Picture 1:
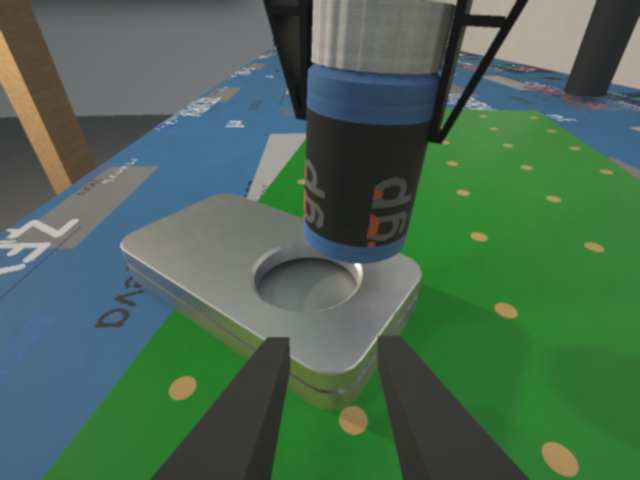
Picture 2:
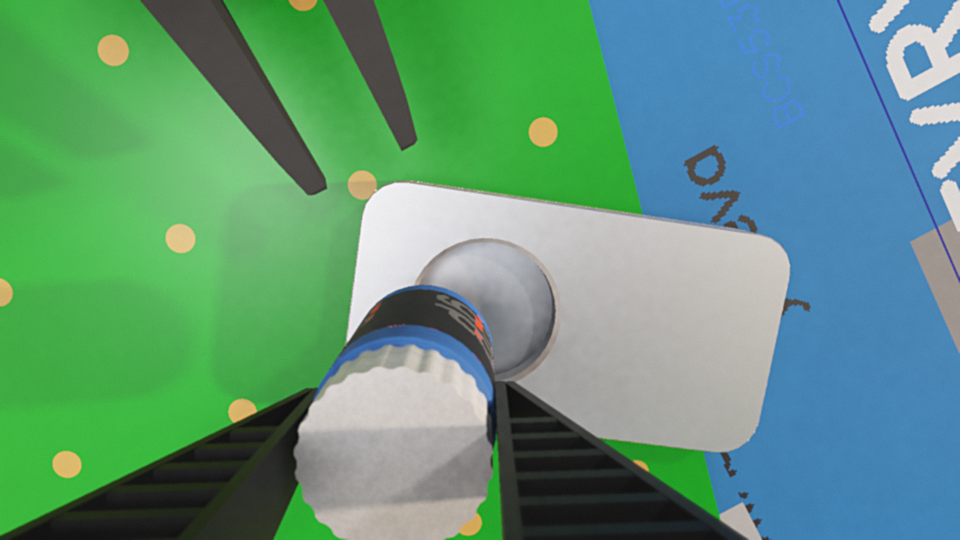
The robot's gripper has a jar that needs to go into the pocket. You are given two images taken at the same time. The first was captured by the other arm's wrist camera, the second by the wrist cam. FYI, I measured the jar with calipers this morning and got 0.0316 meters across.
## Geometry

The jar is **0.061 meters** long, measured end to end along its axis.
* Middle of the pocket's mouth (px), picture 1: (306,271)
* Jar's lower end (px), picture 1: (353,237)
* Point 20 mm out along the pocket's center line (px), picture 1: (304,222)
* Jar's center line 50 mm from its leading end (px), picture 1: (376,58)
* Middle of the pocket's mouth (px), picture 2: (484,314)
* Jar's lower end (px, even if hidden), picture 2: (424,349)
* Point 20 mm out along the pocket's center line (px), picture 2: (490,332)
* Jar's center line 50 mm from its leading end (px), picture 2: (401,434)
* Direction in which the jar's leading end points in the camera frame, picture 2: [0.00, -0.17, 0.99]
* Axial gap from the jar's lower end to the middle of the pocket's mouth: 15.6 mm
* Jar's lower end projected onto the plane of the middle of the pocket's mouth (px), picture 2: (425,334)
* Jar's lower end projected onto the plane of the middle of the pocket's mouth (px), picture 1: (351,275)
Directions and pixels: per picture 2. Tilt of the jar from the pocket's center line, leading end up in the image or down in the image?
Up
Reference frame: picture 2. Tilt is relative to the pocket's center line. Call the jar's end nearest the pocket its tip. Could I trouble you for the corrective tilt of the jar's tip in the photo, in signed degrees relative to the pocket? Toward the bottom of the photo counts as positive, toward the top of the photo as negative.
+2°
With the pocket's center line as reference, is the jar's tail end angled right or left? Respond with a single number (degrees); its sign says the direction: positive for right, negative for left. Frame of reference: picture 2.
-3
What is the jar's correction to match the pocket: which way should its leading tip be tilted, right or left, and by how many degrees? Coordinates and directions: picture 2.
Left, 3 degrees
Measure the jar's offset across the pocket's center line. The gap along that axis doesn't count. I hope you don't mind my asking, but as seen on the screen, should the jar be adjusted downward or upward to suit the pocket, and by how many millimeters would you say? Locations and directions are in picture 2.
Upward, 4.9 mm
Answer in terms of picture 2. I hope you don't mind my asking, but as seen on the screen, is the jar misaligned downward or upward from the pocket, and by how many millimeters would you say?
Downward, 4.9 mm
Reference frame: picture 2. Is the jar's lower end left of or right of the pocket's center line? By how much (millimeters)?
Left, 14.9 mm
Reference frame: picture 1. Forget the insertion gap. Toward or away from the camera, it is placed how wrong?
Too much toward the camera
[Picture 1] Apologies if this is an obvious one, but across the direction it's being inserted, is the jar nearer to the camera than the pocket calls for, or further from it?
nearer
